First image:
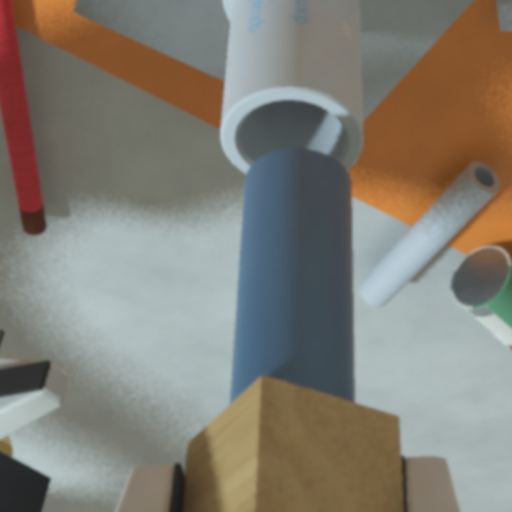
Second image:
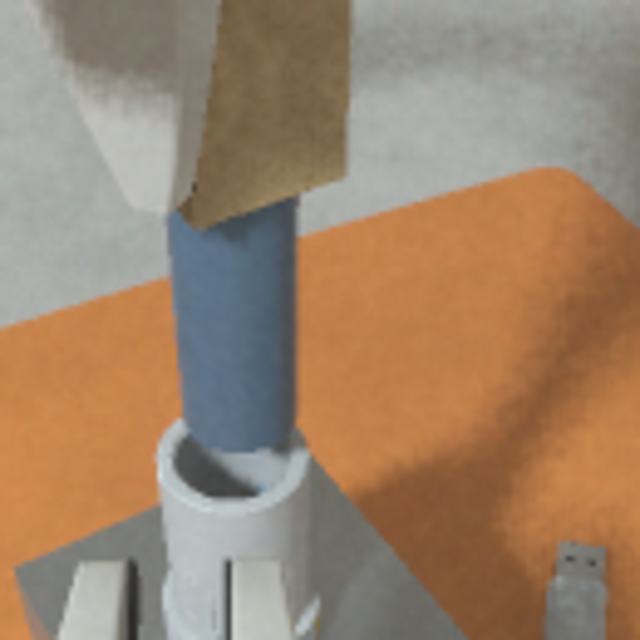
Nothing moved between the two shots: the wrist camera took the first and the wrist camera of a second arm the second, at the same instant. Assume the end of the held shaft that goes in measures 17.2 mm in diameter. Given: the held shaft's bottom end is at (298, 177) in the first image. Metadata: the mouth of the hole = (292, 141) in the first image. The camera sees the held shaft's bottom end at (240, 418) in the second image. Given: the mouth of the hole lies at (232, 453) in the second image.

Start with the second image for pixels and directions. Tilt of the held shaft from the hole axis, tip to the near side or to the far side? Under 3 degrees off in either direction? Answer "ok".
ok

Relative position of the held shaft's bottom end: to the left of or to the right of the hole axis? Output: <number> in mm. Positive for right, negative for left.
1.5

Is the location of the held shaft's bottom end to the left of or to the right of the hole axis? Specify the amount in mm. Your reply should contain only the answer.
right, 1.5 mm
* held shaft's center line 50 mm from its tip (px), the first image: (291, 460)
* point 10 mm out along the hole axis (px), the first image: (291, 187)
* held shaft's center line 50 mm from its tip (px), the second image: (229, 131)
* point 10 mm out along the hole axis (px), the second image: (230, 407)
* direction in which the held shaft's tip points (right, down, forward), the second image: [-0.03, 0.74, 0.67]
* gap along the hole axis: 7.0 mm
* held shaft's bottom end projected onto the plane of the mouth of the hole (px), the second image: (242, 450)
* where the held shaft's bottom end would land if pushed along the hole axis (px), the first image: (299, 146)
